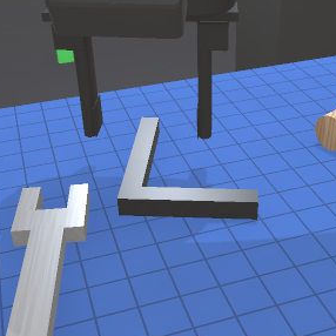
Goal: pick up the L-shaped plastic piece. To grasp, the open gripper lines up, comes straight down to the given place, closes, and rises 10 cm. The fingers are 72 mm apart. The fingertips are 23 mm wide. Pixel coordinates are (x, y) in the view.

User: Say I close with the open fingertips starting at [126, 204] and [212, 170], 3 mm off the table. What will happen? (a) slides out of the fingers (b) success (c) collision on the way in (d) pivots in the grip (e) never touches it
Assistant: c
